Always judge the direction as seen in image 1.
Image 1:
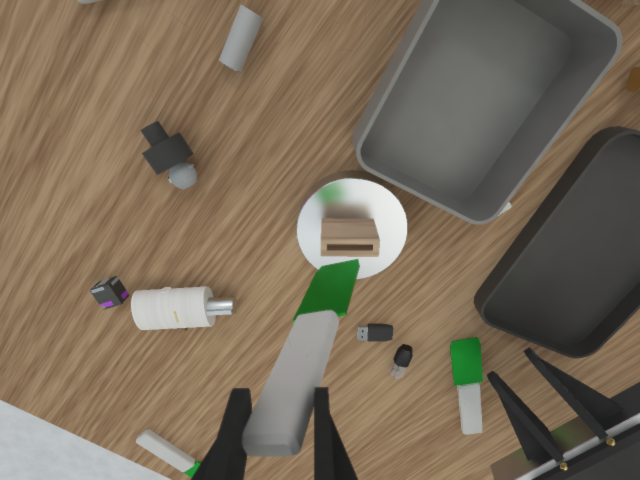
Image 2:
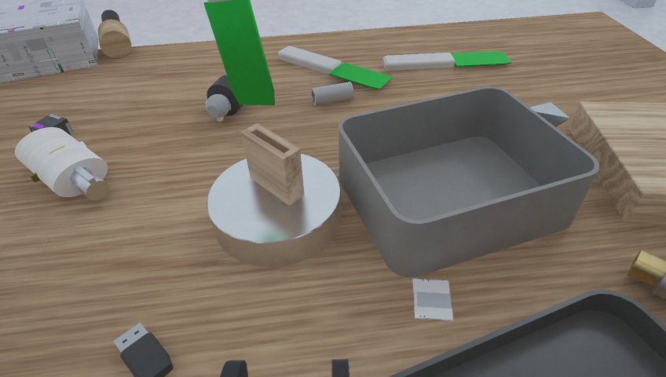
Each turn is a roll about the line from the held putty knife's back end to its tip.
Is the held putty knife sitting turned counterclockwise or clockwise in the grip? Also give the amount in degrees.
Counterclockwise, 19°
